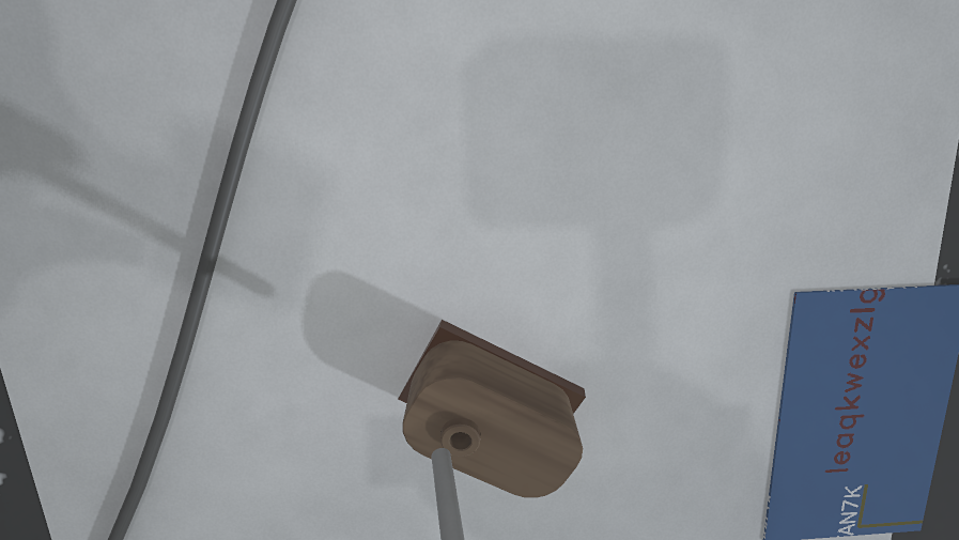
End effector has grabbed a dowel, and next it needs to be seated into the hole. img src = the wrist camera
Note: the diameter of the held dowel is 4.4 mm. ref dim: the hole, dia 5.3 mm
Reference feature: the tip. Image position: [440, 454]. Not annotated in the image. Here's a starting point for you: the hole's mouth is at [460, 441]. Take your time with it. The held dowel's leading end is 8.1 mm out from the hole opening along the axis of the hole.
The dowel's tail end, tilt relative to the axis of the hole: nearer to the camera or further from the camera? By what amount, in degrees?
1° further

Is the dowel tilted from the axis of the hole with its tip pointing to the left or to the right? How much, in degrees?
10° left

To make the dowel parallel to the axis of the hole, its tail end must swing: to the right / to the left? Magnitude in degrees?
10° left

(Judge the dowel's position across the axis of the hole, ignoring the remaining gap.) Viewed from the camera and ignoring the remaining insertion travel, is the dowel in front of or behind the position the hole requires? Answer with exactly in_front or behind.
in_front

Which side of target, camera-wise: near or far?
Near.

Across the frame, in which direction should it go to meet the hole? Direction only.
right

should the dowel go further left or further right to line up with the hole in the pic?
further right

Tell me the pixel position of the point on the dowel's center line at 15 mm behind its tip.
[448, 509]

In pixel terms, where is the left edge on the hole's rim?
[449, 441]

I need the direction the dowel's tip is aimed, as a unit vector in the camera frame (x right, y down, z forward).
[-0.17, -0.35, 0.92]

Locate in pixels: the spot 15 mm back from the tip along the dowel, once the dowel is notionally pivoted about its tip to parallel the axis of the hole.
[435, 509]

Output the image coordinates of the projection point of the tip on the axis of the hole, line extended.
[459, 466]

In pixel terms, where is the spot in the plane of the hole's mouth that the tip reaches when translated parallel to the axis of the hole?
[443, 430]
